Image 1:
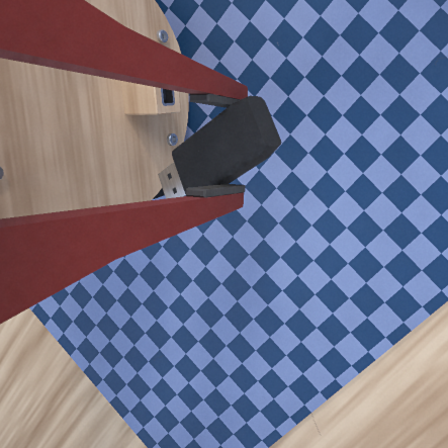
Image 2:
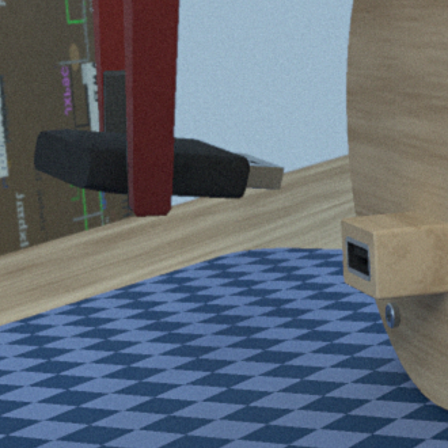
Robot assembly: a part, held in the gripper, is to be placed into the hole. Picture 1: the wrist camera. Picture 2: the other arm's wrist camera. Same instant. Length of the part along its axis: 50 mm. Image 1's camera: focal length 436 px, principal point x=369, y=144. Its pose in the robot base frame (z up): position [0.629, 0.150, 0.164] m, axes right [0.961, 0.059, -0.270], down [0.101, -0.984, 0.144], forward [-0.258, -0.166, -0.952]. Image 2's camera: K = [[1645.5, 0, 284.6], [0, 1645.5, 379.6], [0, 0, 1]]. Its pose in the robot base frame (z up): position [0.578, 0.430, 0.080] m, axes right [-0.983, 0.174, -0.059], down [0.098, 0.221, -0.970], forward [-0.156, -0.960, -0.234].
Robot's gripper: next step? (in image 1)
Swing the part's tail end 27.3° toward the bottom of the picture and 14.5° away from the viewer, pivoting on its leading end. Roll it 9.6° anticlockwise, as seen from its tail end. Move the part 36 mm toward the top of the picture and 9 mm away from the viewer. Then slide it straight in.
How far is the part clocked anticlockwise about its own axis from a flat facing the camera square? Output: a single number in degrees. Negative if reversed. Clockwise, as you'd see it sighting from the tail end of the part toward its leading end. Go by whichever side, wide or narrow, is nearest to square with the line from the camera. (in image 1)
-24.4
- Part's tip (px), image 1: x=168, y=189
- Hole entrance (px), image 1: x=167, y=86
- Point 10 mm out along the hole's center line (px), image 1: x=190, y=85
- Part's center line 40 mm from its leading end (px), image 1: x=243, y=135
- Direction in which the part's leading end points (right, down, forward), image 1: [-0.77, 0.45, 0.46]
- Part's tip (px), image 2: x=262, y=171
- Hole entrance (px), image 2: x=358, y=258
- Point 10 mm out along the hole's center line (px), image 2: x=305, y=264
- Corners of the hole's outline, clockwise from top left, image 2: x=347, y=240, x=368, y=249, x=369, y=276, x=348, y=266
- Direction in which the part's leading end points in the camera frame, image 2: [0.71, -0.05, 0.70]
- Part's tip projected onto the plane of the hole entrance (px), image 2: x=301, y=167
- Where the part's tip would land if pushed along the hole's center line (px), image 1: x=149, y=188
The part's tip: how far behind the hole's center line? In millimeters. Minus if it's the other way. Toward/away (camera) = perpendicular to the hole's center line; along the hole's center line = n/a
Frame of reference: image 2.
33
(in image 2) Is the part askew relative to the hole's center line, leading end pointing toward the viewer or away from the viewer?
Away
